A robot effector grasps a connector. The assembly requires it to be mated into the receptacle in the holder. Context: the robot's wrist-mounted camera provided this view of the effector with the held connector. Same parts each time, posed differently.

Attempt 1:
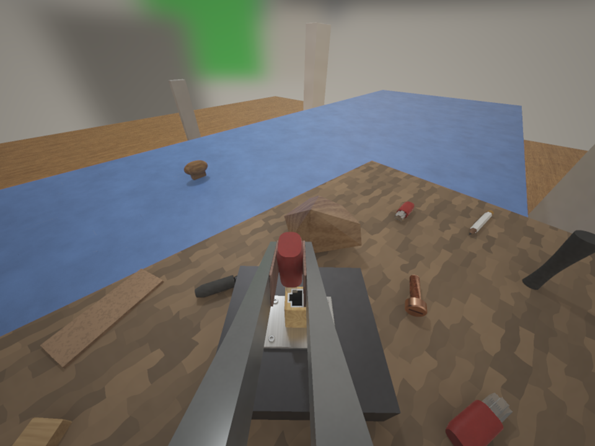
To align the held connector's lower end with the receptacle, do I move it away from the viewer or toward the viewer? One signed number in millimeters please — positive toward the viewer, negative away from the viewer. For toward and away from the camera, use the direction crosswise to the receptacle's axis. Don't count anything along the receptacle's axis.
0
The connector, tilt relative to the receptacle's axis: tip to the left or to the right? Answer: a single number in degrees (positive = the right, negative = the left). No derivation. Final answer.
1
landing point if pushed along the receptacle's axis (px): (292, 297)
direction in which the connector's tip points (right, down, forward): [0.00, 0.62, 0.78]

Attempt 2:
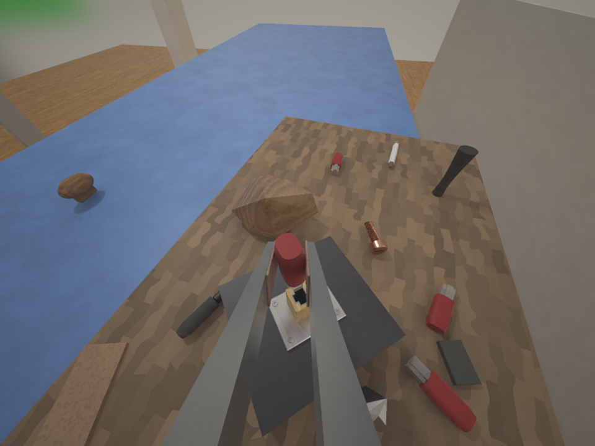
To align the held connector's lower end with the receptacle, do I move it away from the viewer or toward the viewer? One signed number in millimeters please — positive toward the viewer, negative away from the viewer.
2
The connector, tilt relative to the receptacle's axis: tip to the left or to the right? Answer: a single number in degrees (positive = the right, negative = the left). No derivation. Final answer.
3
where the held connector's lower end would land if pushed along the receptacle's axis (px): (294, 292)
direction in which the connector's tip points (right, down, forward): [0.05, 0.59, 0.81]

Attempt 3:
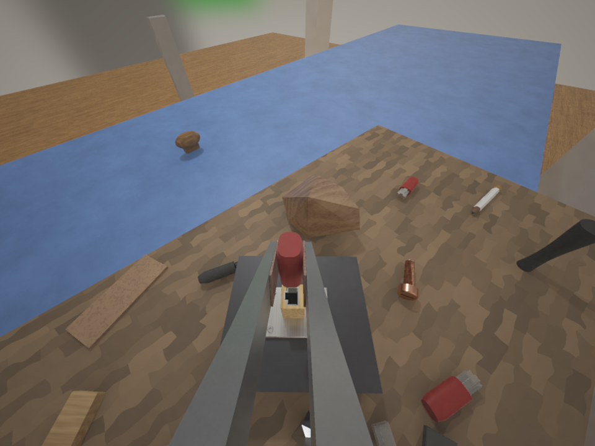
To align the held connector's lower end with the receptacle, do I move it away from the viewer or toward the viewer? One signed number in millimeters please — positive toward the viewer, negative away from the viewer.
0
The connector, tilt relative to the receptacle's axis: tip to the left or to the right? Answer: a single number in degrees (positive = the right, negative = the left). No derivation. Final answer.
0
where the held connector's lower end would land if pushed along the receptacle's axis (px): (292, 296)
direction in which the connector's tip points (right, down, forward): [0.00, 0.62, 0.78]

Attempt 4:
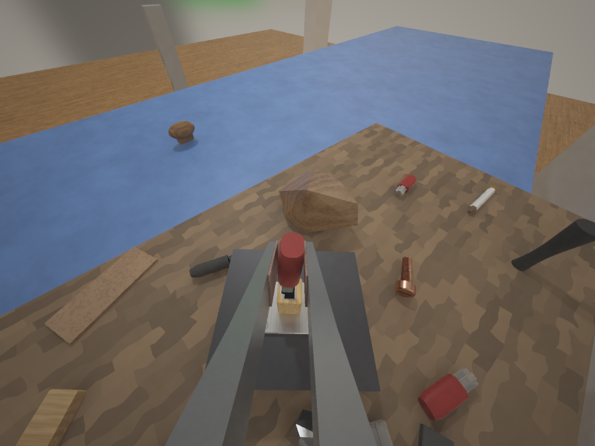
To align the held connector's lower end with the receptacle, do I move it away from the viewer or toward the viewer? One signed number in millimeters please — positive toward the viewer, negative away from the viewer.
-1
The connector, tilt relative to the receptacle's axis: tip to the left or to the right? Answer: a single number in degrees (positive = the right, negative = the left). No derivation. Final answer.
-3
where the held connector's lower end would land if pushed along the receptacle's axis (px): (287, 291)
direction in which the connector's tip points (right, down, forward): [-0.08, 0.61, 0.79]

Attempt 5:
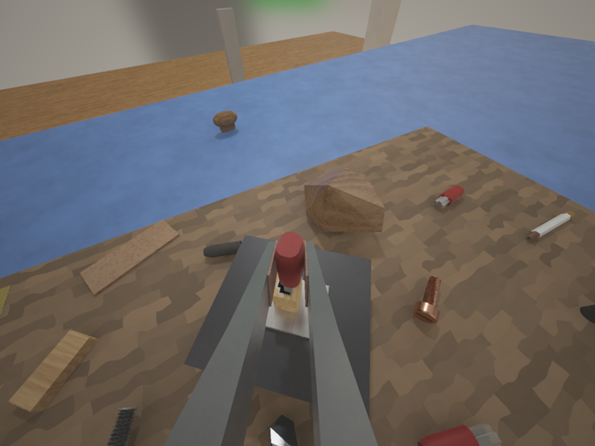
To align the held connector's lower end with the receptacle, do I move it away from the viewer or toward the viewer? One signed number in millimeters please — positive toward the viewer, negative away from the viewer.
-1
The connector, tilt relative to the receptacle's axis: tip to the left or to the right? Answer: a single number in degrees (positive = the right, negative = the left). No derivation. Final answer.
0
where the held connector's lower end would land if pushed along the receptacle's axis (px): (292, 285)
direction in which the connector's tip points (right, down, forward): [0.00, 0.62, 0.78]

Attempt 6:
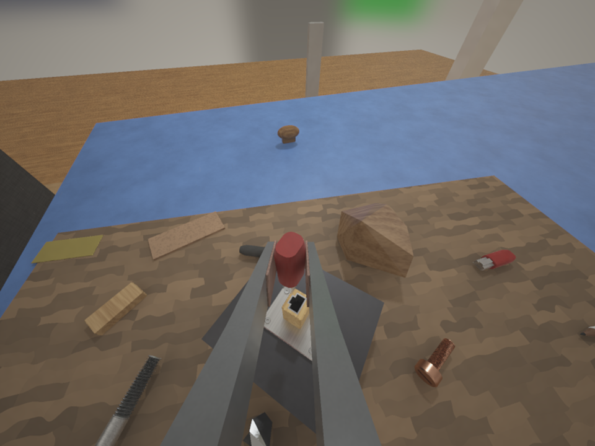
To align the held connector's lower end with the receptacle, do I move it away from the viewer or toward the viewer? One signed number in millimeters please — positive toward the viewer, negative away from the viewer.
3
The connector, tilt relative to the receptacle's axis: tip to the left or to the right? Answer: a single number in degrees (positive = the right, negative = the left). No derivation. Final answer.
1
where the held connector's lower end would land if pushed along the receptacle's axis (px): (292, 299)
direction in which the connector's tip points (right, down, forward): [0.00, 0.62, 0.78]

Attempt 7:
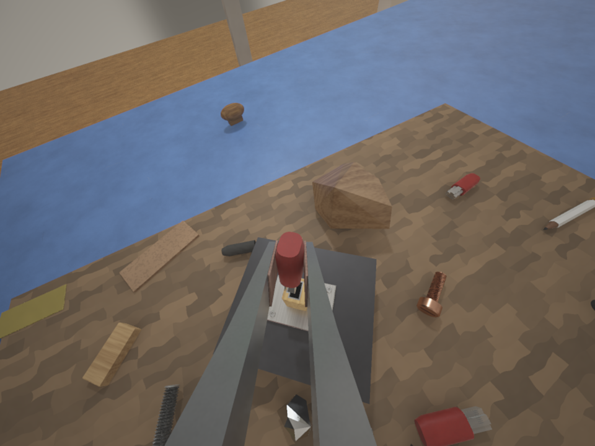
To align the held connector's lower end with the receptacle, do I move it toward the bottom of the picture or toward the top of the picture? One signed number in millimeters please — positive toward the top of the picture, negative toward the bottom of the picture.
2
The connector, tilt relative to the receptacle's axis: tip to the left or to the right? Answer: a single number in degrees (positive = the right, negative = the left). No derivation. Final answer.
-5
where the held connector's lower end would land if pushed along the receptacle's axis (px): (295, 291)
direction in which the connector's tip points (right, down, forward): [0.00, 0.62, 0.78]

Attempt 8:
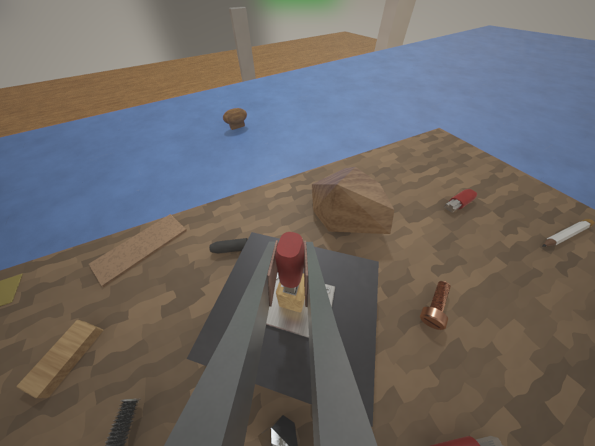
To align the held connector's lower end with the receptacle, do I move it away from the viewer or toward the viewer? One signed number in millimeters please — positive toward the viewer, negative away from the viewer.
0
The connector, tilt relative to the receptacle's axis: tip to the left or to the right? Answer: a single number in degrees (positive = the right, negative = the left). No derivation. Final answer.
0
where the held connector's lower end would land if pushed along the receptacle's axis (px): (292, 284)
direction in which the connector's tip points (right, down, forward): [0.00, 0.62, 0.78]
